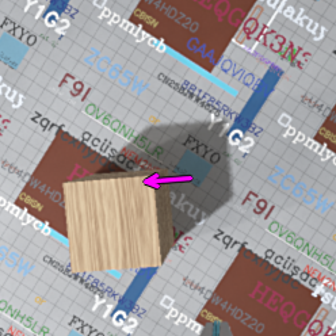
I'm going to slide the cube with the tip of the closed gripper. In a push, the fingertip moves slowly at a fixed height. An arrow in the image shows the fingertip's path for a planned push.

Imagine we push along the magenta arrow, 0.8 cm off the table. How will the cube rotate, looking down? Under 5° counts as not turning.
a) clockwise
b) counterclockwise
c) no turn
b

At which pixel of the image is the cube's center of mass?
(123, 215)

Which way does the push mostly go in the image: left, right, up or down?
left

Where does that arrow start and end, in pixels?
From (190, 178) to (146, 181)
